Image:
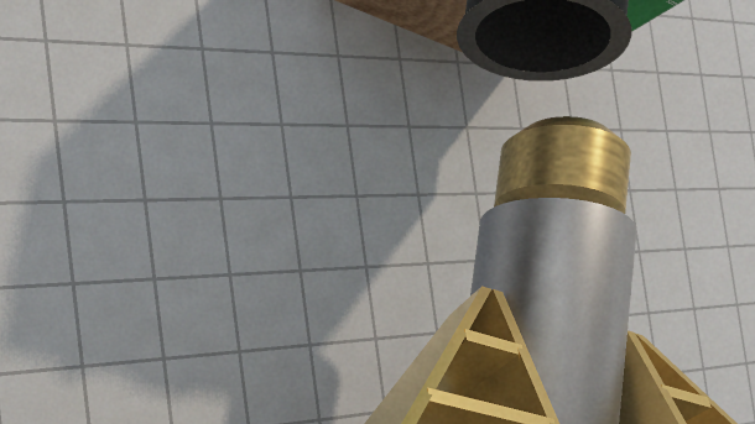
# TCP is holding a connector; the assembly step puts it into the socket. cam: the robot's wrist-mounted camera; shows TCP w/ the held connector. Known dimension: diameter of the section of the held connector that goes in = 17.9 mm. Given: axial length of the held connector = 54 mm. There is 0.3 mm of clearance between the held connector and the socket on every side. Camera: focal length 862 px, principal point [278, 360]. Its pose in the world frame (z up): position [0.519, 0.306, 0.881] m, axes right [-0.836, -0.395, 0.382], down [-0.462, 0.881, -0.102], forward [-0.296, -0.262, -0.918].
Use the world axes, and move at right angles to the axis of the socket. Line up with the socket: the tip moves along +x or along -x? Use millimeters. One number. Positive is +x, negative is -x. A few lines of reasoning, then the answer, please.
Move right ≈ -4.9 mm, along [-0.77, -0.21, 0.60]
Move farther from the camera ≈ -6.6 mm, along [-0.58, -0.16, -0.80]
x: -4.9 × -0.77 + -6.6 × -0.58 = 7.6 mm
Answer: 7.6
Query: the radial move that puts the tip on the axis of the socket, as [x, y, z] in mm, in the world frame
[7.6, 2.1, 2.3]
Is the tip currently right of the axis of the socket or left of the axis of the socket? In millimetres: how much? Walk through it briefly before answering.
Tip at [566, 137], socket at [541, 37]
Gap along the axis ≈ 11.9 mm
Pushed straight in, it lands at [574, 62]
Its miss has a component of 35.8 px right
Scale that way ≈ 7.24 px/mm
Offset = 35.8 / 7.24 = 4.9 mm
Answer: 4.9 mm right
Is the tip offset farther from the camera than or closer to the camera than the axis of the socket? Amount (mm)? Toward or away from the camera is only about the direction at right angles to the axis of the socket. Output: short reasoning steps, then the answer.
Tip at [566, 137], socket at [541, 37]
Gap along the axis ≈ 11.9 mm
Pushed straight in, it lands at [574, 62]
Its miss has a component of 25.2 px farther from the camera
Scale that way ≈ 3.83 px/mm
Offset = 25.2 / 3.83 = 6.6 mm
Answer: 6.6 mm farther
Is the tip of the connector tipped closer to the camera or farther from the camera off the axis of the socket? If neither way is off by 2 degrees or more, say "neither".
neither
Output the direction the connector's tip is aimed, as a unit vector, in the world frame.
[0.25, -0.97, -0.01]
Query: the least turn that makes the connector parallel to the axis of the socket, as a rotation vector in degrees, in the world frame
[-1, 0, 1]
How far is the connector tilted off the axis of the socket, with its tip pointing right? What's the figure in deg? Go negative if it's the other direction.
0
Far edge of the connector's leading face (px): [563, 157]
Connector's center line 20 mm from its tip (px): [551, 268]
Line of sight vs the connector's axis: 63 degrees
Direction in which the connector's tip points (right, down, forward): [0.17, -0.97, 0.19]
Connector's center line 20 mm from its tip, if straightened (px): [551, 269]
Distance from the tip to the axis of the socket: 8.2 mm
